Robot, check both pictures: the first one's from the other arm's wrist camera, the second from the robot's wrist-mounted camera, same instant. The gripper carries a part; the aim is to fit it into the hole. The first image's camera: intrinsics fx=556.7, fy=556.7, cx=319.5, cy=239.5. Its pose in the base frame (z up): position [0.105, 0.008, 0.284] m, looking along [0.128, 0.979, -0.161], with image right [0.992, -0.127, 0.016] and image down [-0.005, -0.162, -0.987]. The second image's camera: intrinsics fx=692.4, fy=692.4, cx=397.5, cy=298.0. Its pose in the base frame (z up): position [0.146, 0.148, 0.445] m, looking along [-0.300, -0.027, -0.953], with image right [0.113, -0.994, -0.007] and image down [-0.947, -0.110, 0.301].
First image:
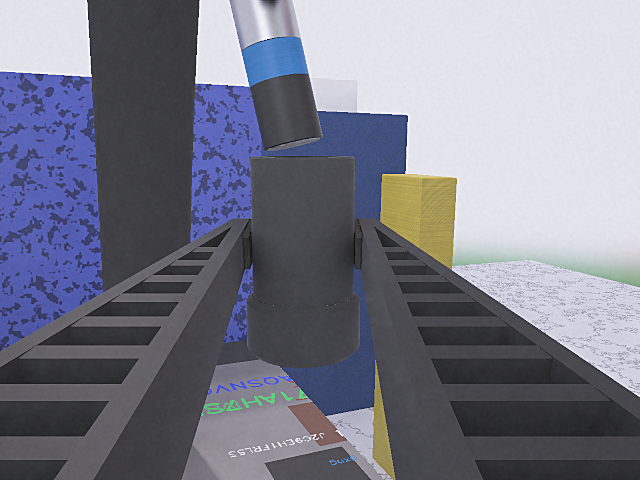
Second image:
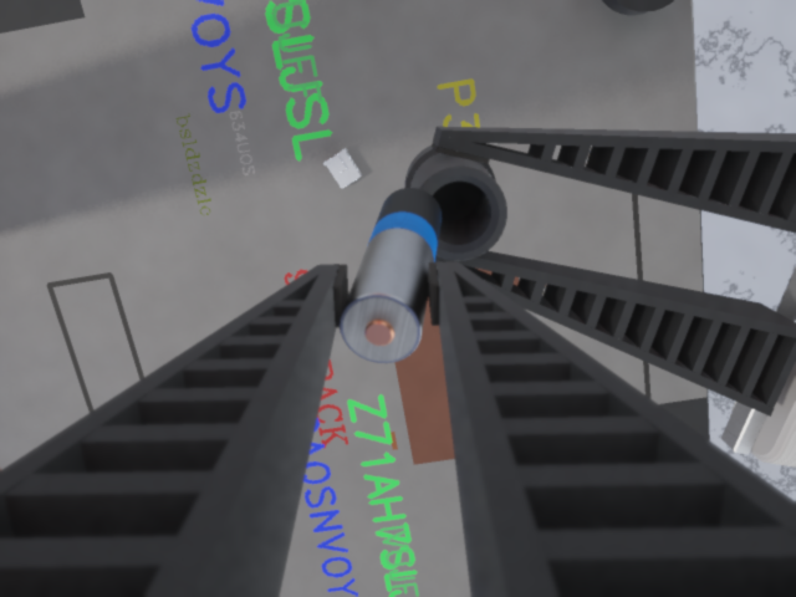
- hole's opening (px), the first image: [302, 156]
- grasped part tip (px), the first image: [293, 144]
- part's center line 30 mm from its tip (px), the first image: [264, 17]
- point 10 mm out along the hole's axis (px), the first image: [302, 109]
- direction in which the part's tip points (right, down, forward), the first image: [0.22, 0.97, 0.10]
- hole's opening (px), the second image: [459, 214]
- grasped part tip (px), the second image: [411, 215]
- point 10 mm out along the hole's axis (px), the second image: [462, 224]
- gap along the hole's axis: 3 mm
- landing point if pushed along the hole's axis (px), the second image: [411, 213]
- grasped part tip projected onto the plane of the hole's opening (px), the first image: [293, 155]
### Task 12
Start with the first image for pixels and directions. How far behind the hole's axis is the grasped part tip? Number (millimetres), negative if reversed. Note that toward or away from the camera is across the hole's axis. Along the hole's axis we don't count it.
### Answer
11
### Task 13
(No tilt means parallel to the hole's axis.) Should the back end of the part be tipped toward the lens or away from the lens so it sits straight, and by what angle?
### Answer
Toward the lens, 4.4°
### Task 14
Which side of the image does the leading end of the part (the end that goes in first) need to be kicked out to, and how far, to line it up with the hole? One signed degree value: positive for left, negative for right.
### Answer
12.5°
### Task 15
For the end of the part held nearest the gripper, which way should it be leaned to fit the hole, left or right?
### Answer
right
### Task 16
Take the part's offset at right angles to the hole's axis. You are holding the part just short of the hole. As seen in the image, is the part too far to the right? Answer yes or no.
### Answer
No
